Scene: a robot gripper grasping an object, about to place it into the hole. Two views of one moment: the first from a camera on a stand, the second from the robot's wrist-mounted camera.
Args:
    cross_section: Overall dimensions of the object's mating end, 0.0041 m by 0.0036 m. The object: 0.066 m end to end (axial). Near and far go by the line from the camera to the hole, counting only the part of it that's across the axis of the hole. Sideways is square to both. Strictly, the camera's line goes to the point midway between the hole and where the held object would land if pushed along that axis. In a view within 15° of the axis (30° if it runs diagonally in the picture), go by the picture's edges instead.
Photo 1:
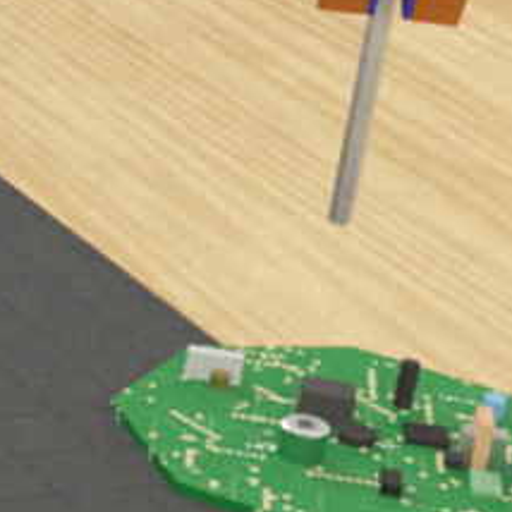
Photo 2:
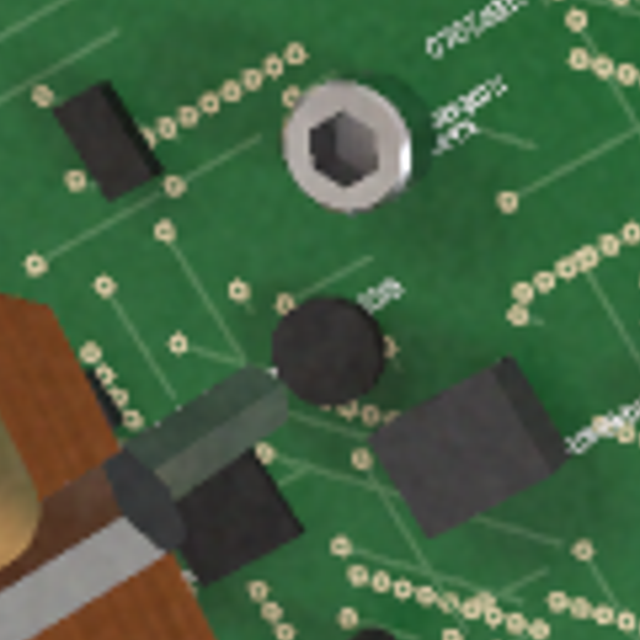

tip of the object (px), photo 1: [339, 222]
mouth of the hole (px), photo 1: [306, 423]
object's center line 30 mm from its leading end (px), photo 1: [374, 49]
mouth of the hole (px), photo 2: [343, 149]
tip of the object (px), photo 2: [255, 400]
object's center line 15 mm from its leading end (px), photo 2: [151, 470]
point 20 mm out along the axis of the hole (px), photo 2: [234, 202]
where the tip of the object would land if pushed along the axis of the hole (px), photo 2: [430, 284]
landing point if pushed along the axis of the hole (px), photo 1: [304, 401]
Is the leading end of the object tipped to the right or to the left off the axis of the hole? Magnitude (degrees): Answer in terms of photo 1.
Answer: 0 degrees
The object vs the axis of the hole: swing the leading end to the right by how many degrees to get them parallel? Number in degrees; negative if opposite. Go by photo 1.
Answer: 0
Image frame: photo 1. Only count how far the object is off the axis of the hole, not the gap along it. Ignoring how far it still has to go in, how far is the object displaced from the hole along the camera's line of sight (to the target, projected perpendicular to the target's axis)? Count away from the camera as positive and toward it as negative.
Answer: +9.6 mm
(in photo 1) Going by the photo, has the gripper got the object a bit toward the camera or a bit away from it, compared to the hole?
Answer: A bit away from the camera, 9.6 mm.
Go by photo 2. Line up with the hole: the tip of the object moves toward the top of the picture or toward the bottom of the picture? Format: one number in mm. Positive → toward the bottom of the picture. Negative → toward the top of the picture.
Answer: -9.6
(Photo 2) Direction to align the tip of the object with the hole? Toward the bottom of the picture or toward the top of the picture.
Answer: up
